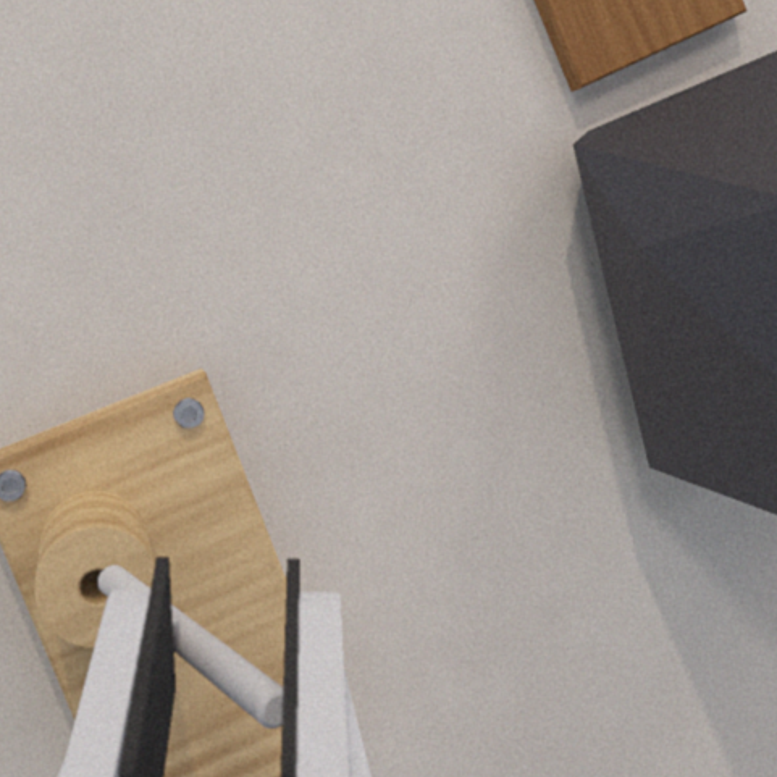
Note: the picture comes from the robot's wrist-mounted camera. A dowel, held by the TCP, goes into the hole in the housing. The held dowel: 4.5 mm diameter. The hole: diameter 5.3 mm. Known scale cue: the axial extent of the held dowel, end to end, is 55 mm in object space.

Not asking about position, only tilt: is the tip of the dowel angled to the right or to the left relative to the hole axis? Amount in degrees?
left, 17.0°

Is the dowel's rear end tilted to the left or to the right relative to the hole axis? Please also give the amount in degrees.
right, 17.0°

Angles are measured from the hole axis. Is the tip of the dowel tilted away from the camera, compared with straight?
No

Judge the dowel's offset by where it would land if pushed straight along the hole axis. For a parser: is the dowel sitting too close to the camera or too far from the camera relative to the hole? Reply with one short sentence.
It is too close to the camera.

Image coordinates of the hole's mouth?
[97, 587]

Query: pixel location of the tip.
[111, 579]

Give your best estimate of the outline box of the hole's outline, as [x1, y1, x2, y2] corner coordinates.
[79, 570, 114, 604]

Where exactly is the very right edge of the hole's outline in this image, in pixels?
[114, 585]

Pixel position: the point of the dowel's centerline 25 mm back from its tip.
[174, 628]

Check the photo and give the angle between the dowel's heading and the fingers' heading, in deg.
36.8°

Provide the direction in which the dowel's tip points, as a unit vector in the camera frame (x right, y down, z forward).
[-0.48, -0.07, 0.87]

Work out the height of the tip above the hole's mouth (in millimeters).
1.8 mm

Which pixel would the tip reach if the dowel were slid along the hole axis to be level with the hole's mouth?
[111, 576]

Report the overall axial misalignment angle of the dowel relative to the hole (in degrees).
17.1°
